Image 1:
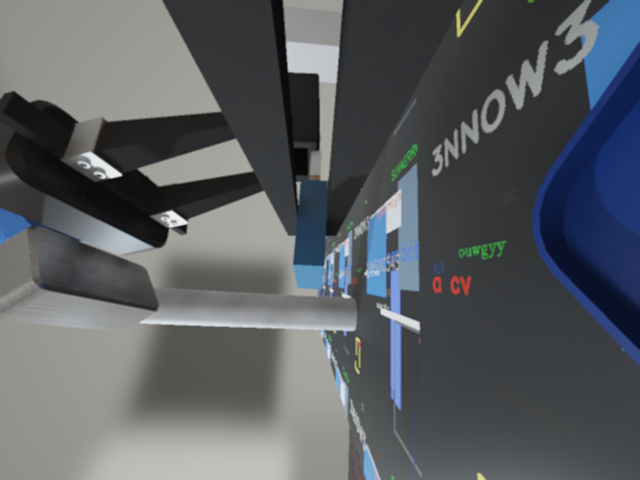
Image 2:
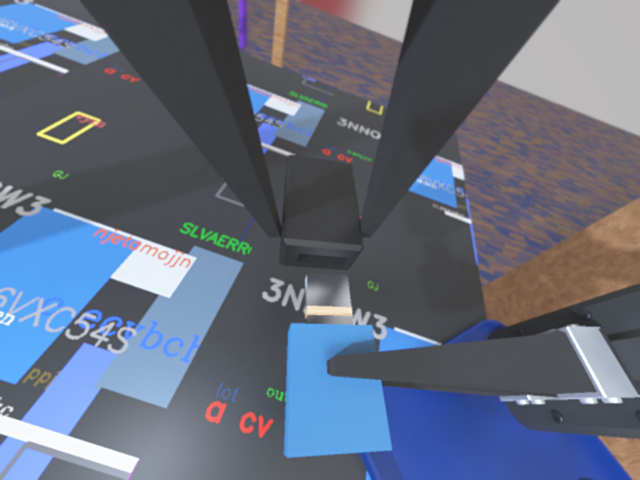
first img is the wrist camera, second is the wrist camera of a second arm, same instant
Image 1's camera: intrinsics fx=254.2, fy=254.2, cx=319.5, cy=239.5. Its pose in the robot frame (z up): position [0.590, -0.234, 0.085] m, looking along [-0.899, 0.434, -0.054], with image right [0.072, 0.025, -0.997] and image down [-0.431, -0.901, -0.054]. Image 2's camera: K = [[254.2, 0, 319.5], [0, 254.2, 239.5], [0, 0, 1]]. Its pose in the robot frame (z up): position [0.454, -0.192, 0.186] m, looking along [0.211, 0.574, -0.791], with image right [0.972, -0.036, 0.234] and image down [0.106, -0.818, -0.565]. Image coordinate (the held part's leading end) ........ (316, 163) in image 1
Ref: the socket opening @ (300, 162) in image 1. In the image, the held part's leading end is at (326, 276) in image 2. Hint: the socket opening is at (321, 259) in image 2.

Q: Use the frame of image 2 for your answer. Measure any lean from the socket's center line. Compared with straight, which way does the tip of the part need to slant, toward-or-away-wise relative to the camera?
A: Toward the camera

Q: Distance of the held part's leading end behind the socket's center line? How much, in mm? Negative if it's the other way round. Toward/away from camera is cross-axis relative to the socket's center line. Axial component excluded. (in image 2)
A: +9.2

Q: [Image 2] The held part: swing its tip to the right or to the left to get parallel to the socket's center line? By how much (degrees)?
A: Right, 1 degree

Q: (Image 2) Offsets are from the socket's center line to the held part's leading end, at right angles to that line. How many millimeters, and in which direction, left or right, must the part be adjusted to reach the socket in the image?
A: 1.7 mm, left

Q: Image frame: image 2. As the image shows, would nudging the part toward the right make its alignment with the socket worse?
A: Yes
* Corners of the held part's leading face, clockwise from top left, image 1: (311, 150), (321, 150), (320, 175), (311, 174)
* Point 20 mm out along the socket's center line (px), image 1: (299, 192)
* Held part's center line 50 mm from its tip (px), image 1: (311, 248)
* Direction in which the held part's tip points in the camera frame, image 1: [0.04, -0.90, 0.43]
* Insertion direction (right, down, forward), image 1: [-0.01, -0.90, 0.43]
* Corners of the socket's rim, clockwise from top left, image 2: (299, 253), (347, 257), (342, 265), (296, 262)
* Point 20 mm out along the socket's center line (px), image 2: (323, 302)
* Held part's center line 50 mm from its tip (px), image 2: (333, 400)
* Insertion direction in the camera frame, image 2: [-0.03, -0.84, 0.55]
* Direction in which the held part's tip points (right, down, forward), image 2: [-0.04, -0.81, 0.59]
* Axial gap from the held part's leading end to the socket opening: 3.9 mm
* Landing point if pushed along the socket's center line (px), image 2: (326, 268)
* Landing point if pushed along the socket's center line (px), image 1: (316, 158)
